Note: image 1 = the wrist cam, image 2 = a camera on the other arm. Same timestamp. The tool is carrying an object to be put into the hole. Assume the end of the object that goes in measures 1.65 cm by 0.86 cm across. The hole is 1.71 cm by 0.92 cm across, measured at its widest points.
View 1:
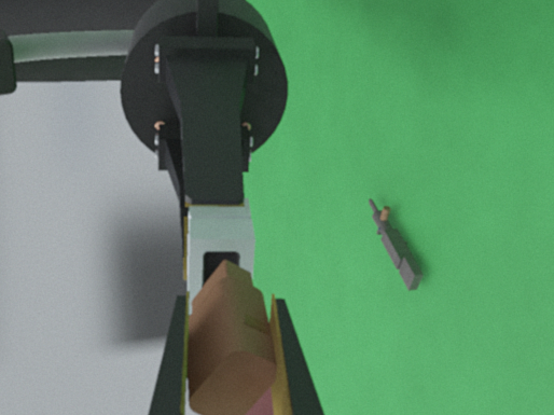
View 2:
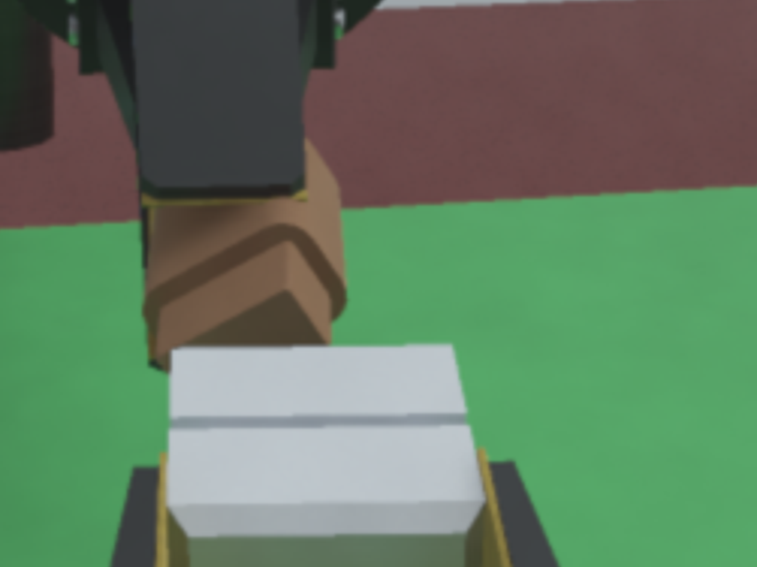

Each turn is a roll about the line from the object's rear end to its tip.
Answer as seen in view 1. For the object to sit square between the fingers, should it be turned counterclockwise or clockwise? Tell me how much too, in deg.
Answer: 32° counterclockwise
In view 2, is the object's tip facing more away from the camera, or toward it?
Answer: toward
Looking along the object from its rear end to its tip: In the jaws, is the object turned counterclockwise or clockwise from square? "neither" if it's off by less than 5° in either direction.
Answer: clockwise
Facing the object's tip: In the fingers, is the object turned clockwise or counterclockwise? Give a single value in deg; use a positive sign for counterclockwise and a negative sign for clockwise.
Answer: +32
